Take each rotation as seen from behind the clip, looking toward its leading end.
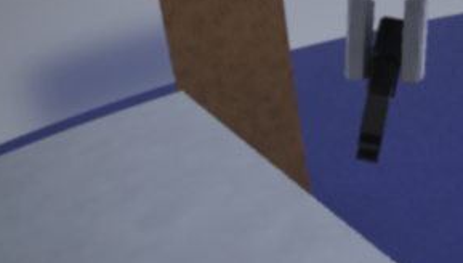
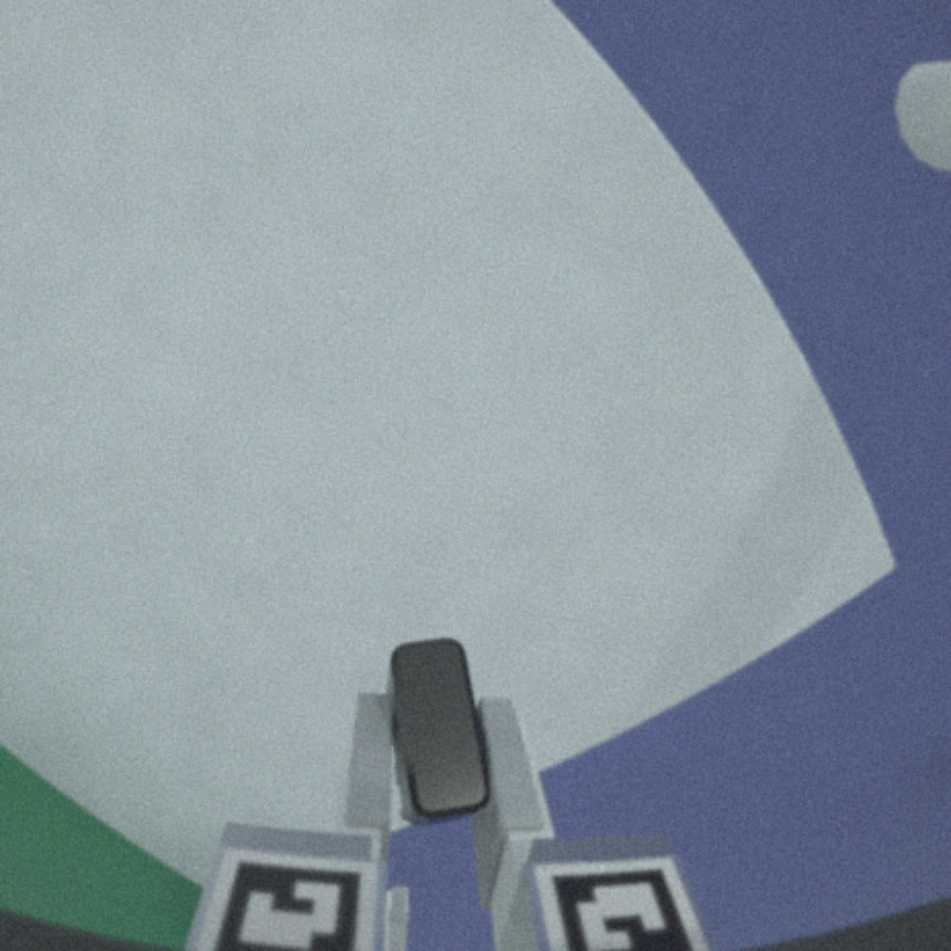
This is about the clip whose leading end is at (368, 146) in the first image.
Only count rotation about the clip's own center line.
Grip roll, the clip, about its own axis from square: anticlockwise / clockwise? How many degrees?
11° anticlockwise
